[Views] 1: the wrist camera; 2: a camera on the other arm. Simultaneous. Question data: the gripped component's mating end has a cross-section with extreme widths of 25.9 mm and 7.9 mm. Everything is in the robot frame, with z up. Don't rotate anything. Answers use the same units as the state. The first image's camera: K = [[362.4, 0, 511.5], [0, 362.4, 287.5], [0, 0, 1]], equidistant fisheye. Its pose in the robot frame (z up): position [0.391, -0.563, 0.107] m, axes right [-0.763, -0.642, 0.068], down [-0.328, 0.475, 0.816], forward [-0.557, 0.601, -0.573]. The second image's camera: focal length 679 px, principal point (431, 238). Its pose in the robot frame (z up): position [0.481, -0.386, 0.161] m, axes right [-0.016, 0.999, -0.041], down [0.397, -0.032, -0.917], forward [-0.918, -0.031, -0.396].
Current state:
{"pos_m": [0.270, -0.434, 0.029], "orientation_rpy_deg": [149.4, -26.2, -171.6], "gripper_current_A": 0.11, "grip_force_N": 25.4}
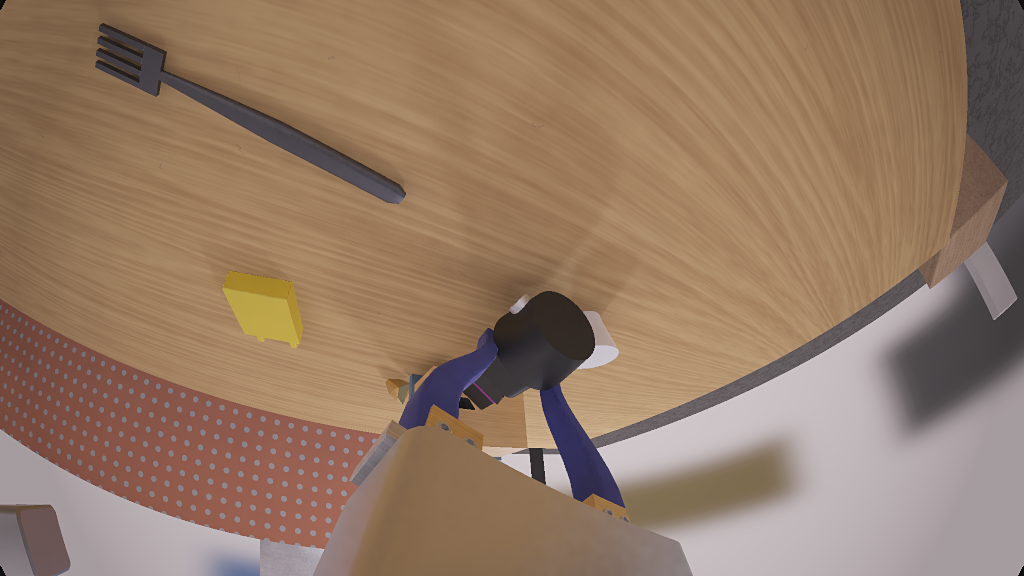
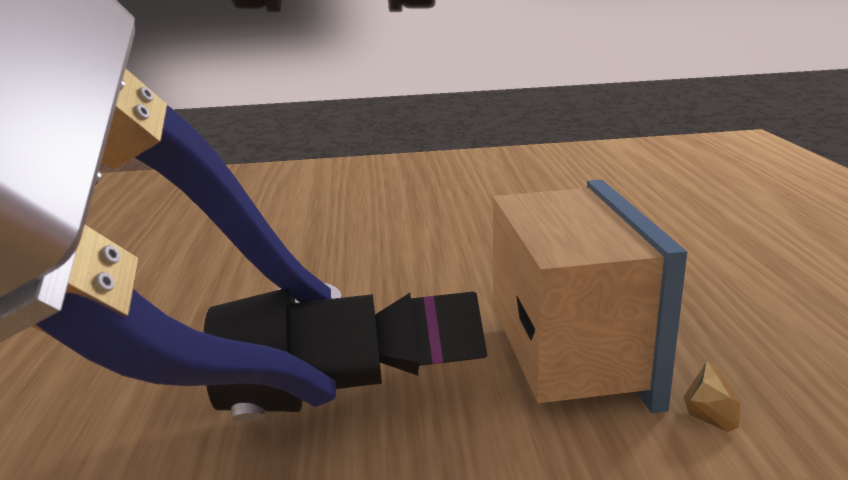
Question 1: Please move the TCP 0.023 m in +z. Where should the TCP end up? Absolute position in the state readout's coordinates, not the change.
[0.270, -0.434, 0.052]
